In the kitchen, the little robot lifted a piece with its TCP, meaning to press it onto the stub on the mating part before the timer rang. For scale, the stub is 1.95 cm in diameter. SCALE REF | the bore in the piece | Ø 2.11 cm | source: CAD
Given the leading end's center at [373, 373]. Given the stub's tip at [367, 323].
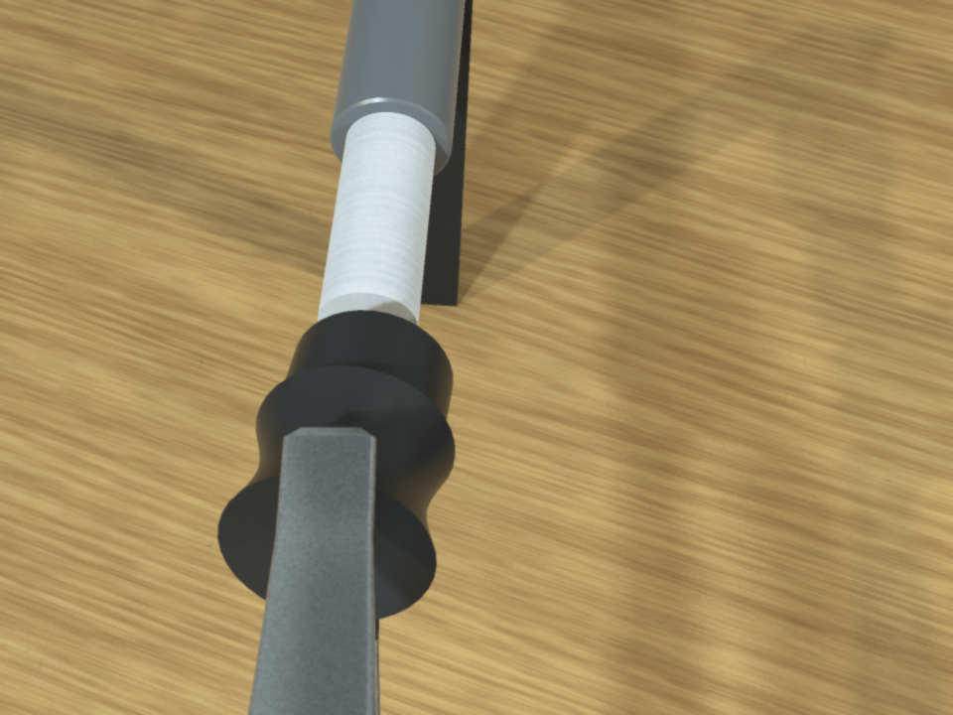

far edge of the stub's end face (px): [364, 352]
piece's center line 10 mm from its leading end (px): [363, 409]
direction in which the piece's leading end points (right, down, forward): [0.10, -0.63, 0.77]
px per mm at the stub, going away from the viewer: 3.1
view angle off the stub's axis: 54°
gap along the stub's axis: 15.3 mm
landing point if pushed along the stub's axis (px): [381, 307]
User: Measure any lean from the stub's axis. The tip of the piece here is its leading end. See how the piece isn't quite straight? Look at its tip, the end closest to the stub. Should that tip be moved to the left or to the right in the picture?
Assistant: Left
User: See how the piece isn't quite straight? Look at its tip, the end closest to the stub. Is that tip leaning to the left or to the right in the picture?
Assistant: Right
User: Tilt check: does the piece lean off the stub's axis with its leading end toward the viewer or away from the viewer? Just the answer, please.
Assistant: away
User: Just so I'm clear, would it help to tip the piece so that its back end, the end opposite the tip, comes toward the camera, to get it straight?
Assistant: No
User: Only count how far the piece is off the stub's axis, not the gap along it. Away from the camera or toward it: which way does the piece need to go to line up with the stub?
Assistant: away
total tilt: 15°
